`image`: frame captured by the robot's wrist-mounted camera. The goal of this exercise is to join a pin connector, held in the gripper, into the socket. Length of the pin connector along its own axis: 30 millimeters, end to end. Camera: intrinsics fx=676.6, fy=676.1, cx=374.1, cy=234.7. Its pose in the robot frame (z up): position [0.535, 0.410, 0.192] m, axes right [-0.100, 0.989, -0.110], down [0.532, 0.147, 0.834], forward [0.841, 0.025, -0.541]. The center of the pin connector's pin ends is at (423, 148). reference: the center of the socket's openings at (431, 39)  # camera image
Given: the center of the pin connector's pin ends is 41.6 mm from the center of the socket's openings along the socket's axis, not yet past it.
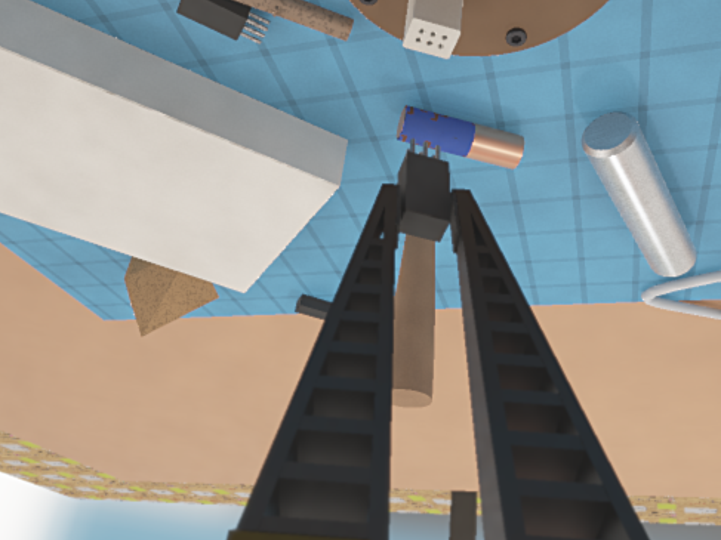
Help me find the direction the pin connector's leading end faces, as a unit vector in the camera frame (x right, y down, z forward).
[0.05, -0.71, 0.71]
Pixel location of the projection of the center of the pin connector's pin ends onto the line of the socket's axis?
(421, 144)
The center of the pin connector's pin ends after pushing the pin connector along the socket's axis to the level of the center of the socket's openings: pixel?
(432, 43)
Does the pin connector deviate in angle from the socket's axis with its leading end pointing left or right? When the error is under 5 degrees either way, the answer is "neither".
neither
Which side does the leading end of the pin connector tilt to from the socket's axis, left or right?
left
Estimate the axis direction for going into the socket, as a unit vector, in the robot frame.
[0.00, 0.00, -1.00]
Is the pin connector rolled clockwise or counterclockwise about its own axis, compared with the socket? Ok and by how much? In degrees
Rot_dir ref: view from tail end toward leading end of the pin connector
clockwise, 1 degree
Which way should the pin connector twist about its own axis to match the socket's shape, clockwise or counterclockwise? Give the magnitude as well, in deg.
counterclockwise, 1 degree
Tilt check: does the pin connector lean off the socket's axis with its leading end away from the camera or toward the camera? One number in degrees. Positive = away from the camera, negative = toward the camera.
12
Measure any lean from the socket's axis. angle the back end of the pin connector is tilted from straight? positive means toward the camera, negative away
+12°
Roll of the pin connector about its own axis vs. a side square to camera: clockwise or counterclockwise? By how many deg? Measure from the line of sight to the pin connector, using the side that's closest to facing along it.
clockwise, 19 degrees
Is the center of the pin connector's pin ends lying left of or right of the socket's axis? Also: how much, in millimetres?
right, 0.6 mm
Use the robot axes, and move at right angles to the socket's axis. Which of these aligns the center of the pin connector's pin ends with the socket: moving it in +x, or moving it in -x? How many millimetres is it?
-x, 1.7 mm
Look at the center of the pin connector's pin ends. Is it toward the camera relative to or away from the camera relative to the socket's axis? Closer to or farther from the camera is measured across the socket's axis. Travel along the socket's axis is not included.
away
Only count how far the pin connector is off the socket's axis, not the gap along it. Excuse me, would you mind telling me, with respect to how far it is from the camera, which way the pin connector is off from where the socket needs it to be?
Too far from the camera
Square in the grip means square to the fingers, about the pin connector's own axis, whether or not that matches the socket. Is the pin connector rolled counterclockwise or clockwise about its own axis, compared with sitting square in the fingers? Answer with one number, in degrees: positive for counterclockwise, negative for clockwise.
-13
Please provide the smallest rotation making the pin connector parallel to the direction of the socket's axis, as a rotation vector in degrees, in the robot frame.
[2, 12, 0]
